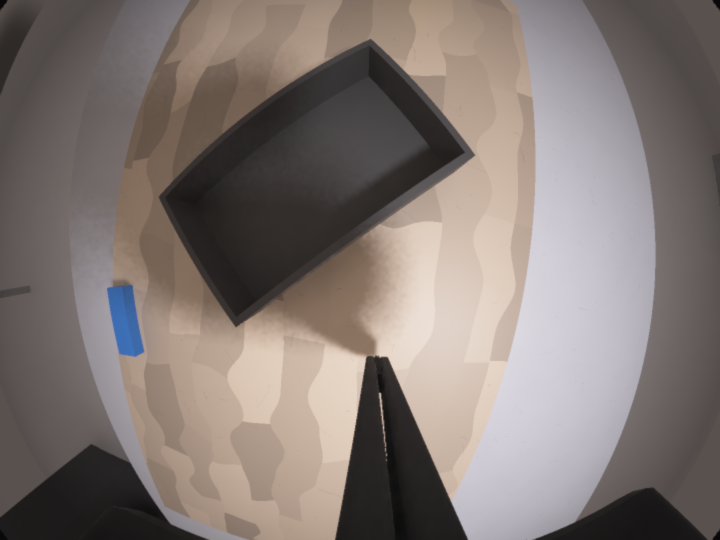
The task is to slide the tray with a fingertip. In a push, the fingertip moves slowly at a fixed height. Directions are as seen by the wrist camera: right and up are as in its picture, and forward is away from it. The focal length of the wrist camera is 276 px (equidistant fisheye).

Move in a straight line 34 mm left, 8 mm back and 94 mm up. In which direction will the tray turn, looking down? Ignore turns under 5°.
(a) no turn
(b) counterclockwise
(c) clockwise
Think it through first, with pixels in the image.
The push goes from (376, 363) to (315, 194).
In the image, it goes mostly up.
The center of mass is at (308, 177).
The push's line passes through the center of mass.
Pushing up, through the center of mass, slides it with almost no turn.
Answer: a
